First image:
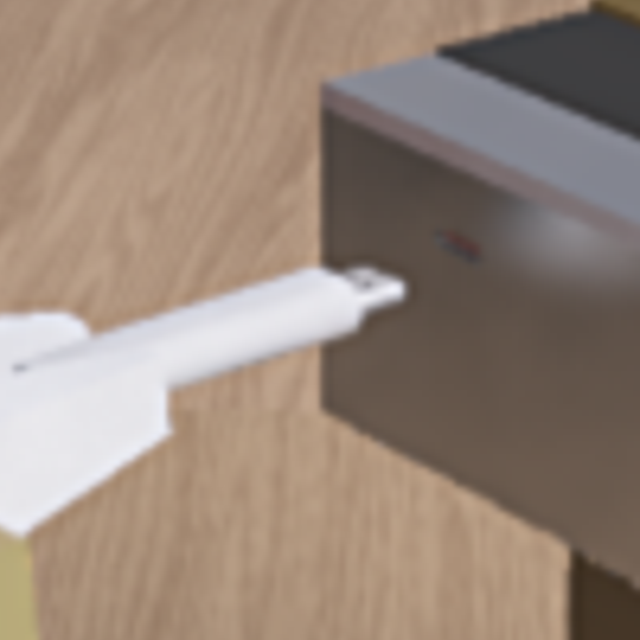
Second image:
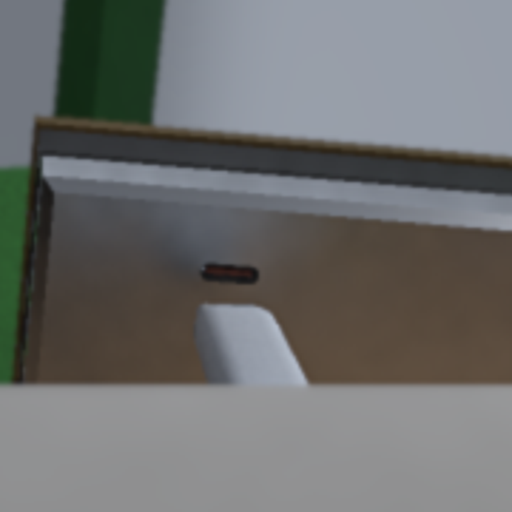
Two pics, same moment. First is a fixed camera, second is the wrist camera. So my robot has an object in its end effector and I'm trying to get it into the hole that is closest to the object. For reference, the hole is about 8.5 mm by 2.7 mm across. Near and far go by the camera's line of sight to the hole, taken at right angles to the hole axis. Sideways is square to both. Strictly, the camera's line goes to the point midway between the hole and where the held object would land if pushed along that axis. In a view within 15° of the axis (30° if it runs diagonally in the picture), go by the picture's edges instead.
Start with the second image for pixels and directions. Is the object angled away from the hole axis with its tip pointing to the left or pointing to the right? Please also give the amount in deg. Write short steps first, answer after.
Tip at (227, 312)
20 mm back along its center line: (249, 365)
If it were straight, that would be at (254, 361)
The difference has a component of 6.8 px to the left
At about 8.51 px/mm, that's 6.8 / 8.51 = 0.8 mm
Its back end leans asin(0.8 / 20) = 2° that way, so its tip points to the right
Final answer: right, 2 degrees

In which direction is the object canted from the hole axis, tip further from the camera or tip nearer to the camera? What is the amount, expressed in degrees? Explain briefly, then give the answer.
If it were straight, the object would be seen about 19° from end-on
It's seen about 20° from end-on
Its back end leans 20 - 19 = 1° further from the camera, so its tip points nearer to the camera
Final answer: nearer, 1 degree

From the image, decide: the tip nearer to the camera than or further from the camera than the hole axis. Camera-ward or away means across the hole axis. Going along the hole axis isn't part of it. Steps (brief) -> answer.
The second image: tip at (227, 312), hole at (229, 274)
The first image: tip at (382, 283), hole at (458, 245)
Let g be the gap along the axis, d the offset away from the second image's camera, and s the offset to the right in the second image
s ≈ -3.0 mm
In the second image it looks 4.2 mm out along the axis: 0.3 g + 0.95 d + 0.03 s = 4.2
In the first image it looks 9.7 mm out along the axis: 0.8 g - 0.07 d - 0.6 s = 9.7
Solving: g = 10.0 mm, d = 1.4 mm
Final answer: further

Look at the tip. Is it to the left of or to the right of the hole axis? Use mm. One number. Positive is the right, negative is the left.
-3.0

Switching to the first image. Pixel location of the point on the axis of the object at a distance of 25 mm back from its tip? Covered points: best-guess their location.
(206, 340)

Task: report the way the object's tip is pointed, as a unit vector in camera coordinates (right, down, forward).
[0.73, -0.33, 0.60]

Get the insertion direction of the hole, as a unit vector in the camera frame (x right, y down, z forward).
[0.71, -0.32, 0.63]

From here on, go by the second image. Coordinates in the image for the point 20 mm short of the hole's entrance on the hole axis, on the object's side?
(255, 315)

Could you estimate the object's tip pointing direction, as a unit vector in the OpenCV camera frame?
[0.04, -0.24, 0.97]

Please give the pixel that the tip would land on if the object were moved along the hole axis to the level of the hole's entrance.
(216, 291)

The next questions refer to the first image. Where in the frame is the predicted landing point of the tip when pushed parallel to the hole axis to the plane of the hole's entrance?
(448, 263)
